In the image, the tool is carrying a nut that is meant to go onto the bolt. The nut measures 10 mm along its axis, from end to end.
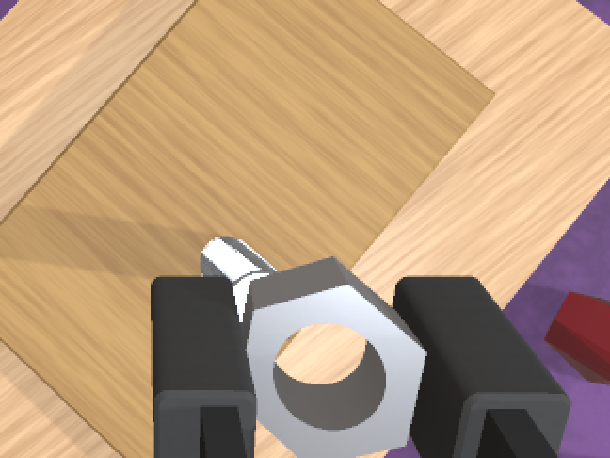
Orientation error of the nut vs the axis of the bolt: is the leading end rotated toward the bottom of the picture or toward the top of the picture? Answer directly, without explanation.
up

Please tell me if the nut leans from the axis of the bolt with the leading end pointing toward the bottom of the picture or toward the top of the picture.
up

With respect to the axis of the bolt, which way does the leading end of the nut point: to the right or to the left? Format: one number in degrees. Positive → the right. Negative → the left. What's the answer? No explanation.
6.7

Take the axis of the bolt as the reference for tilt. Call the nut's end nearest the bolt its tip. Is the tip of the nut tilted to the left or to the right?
The tip is tilted to the right.

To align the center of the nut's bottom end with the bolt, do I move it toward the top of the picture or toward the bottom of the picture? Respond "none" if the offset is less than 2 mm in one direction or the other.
none

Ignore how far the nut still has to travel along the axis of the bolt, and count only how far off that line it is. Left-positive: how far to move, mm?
4.0 mm

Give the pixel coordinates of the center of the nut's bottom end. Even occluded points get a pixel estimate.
[315, 337]

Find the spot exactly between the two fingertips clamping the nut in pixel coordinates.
[308, 328]

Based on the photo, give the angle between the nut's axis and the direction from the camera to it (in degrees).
24.8°

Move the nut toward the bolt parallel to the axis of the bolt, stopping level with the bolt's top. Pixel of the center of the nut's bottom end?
[289, 310]

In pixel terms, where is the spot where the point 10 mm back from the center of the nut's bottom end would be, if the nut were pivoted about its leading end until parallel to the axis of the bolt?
[338, 362]

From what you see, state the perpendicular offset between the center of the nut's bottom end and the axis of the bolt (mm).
4.0 mm
